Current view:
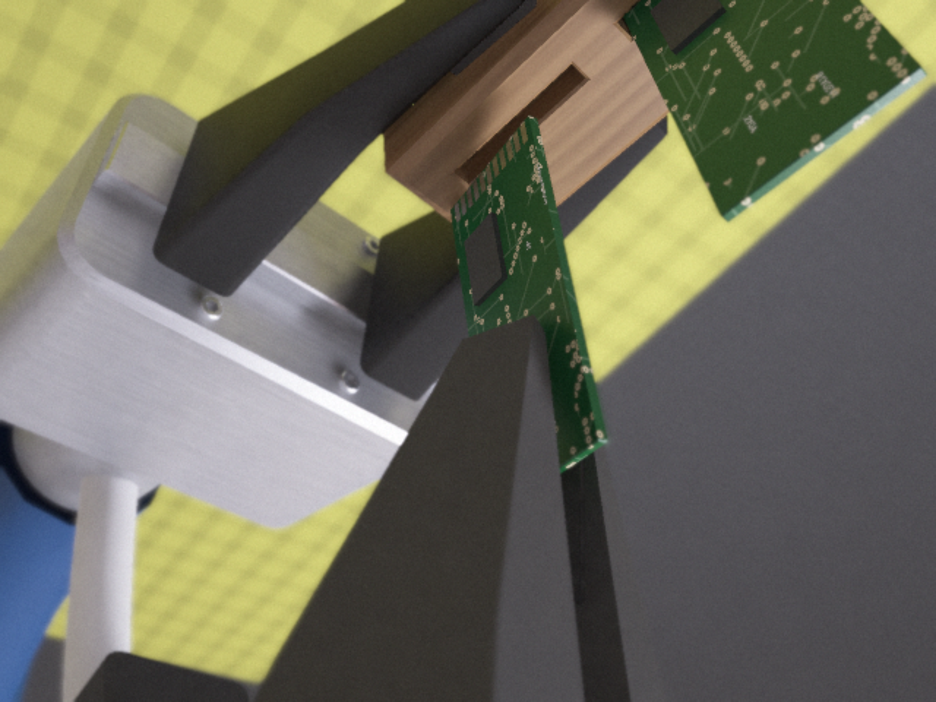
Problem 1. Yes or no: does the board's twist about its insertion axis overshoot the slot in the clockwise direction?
No

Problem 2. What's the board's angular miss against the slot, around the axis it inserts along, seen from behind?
16 degrees counterclockwise

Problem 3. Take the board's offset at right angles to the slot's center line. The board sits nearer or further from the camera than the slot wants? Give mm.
Further, 3.8 mm.

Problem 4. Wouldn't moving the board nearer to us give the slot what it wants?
Yes

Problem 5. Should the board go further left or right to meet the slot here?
right

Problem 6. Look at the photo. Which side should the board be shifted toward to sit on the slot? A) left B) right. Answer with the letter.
B

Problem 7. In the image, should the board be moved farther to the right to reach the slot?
Yes

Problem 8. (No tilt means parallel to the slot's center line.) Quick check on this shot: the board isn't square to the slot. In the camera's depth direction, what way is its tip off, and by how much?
Toward the camera, 16°

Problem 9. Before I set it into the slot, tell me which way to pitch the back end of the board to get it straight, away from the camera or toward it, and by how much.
Toward the camera by 16°

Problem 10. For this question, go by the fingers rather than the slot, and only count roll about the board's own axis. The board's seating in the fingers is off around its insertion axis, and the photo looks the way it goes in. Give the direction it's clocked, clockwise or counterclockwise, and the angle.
counterclockwise, 31°

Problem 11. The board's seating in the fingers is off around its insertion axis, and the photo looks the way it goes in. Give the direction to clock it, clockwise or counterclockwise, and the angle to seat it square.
clockwise, 31°

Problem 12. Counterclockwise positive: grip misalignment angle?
+31°
